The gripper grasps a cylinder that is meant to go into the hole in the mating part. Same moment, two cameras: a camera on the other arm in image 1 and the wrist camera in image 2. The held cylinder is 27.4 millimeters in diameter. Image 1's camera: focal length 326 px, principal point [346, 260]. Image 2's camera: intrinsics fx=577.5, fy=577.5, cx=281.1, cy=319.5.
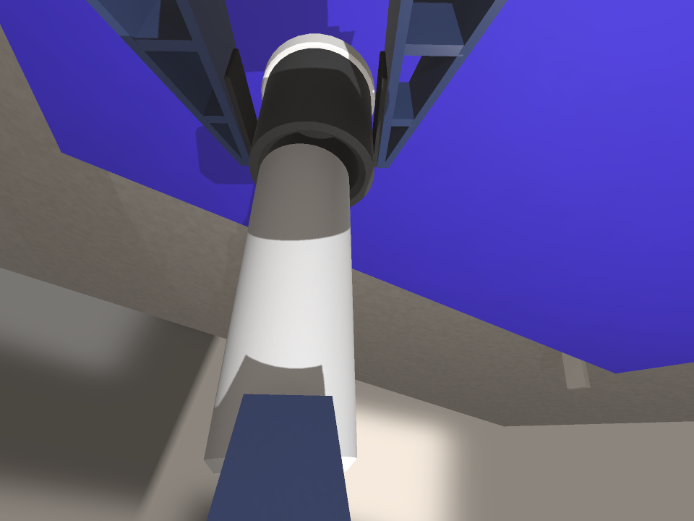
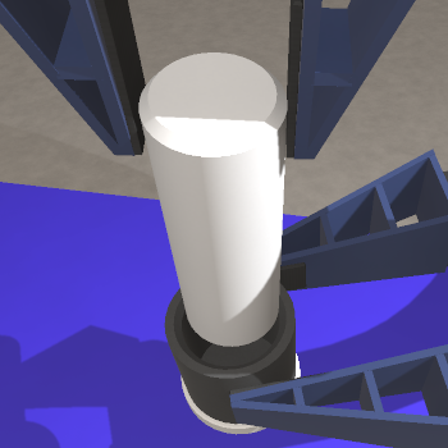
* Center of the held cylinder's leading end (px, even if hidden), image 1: [304, 176]
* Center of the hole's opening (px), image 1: [312, 175]
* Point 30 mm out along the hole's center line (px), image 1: [305, 256]
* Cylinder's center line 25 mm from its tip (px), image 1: [299, 241]
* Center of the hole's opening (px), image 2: [230, 318]
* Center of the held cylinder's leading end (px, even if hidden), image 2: [232, 308]
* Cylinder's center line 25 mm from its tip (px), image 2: [228, 259]
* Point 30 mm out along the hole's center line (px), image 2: [218, 258]
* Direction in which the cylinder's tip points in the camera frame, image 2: [-0.03, 0.49, 0.87]
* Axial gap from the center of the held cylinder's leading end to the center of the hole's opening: 2.0 mm
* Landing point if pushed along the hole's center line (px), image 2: [233, 311]
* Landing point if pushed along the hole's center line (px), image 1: [305, 172]
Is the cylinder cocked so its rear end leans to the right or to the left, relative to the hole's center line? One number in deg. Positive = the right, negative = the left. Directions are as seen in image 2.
3
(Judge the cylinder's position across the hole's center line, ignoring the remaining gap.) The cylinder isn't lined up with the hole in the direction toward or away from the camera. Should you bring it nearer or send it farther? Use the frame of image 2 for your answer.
Nearer
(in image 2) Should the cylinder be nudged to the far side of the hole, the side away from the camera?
No
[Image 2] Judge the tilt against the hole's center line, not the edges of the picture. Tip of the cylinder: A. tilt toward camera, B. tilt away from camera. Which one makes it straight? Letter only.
A
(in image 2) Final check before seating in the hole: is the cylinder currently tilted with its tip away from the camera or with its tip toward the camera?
It is tilted with its tip 2° away from the camera.
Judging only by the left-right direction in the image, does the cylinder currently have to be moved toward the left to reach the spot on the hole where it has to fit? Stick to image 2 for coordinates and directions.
Yes
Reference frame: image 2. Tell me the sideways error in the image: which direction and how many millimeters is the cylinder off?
Right, 1.4 mm
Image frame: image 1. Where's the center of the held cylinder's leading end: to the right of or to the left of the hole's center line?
Left
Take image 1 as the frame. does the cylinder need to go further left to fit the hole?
no
